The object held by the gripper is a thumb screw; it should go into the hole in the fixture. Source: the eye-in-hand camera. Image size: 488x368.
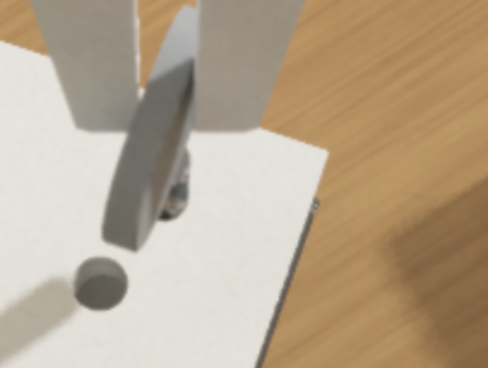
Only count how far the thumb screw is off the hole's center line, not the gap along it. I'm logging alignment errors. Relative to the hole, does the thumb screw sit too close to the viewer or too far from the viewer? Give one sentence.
It sits too far from the viewer.

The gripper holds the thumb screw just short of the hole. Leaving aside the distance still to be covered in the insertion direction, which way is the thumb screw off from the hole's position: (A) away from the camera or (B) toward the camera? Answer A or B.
A

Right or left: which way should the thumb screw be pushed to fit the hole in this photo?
It should be pushed to the left.

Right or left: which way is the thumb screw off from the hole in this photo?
It's off to the right.

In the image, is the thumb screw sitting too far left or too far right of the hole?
Right

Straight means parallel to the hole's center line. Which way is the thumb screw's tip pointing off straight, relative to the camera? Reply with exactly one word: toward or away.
toward
